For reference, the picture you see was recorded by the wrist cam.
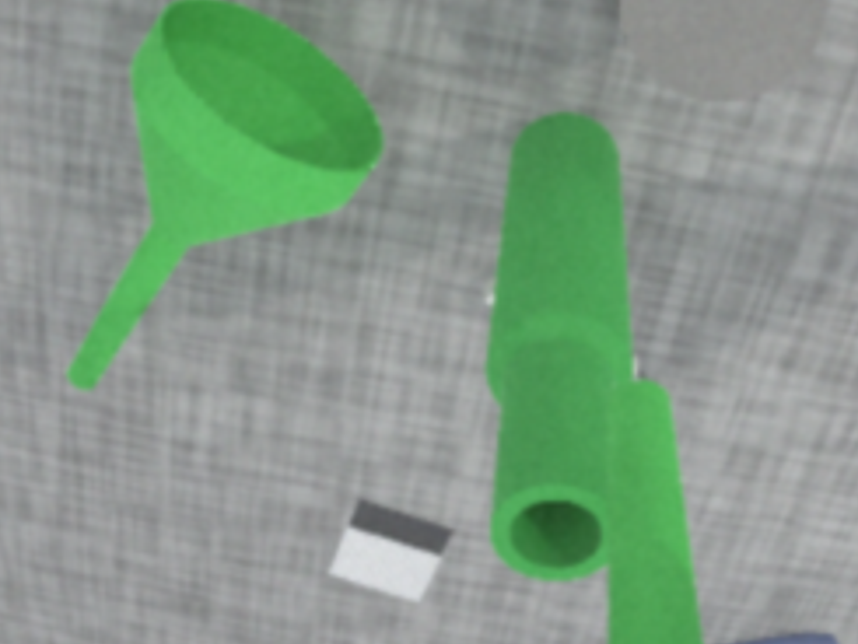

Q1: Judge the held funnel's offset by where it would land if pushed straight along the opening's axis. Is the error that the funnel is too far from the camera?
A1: No

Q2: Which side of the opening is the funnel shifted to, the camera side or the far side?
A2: The camera side, 25 mm.

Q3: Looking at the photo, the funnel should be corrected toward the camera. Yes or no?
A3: No

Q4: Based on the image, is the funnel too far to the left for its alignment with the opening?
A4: No
